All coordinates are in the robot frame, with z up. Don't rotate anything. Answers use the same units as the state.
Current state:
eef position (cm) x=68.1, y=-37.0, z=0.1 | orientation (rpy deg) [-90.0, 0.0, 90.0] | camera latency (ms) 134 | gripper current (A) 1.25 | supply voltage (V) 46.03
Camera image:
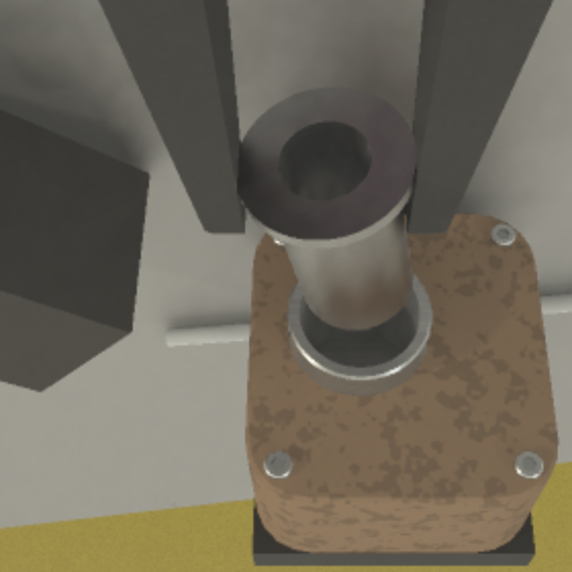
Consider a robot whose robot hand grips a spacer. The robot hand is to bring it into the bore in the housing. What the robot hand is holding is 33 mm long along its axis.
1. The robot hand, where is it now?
x=68.1, y=-37.0, z=0.1
